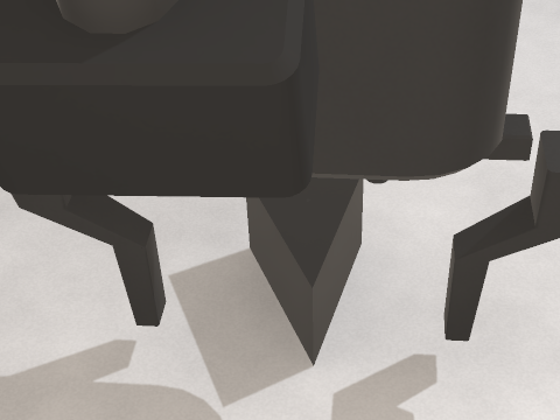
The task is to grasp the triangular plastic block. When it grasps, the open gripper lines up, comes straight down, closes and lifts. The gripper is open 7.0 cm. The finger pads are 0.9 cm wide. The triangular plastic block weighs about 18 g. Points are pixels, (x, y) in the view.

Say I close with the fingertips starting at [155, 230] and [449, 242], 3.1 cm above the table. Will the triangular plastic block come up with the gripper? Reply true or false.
false
